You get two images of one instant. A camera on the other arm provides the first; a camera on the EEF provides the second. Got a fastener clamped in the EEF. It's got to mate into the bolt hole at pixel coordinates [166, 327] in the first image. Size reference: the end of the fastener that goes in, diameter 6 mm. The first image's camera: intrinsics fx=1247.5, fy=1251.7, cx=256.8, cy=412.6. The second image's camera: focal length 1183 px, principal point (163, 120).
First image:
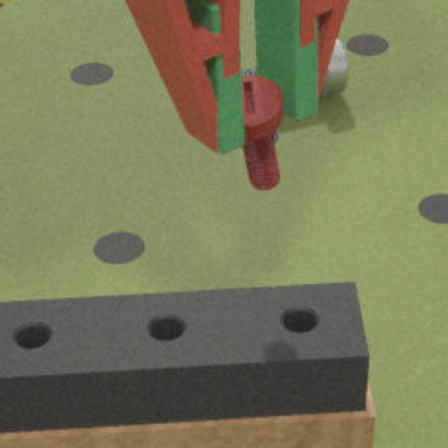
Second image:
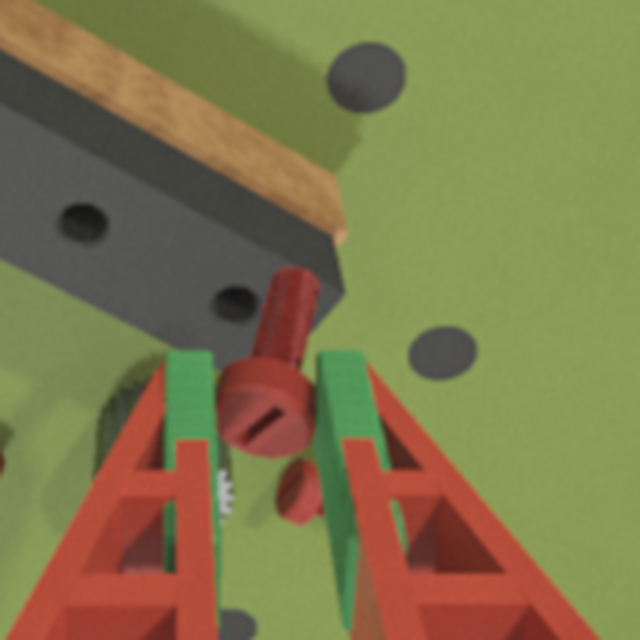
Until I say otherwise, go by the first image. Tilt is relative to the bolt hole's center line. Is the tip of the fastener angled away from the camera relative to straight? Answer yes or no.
yes

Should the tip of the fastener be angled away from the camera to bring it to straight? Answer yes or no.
no

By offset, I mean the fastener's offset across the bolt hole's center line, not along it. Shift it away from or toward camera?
Toward

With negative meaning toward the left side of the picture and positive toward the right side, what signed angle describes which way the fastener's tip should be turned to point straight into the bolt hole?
-8°

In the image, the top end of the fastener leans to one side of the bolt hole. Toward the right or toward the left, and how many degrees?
Toward the left, 8°

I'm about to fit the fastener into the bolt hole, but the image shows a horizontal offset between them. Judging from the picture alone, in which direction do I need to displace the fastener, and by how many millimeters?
Left, 19.8 mm.

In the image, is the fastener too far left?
No

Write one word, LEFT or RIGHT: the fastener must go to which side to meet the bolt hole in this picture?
LEFT
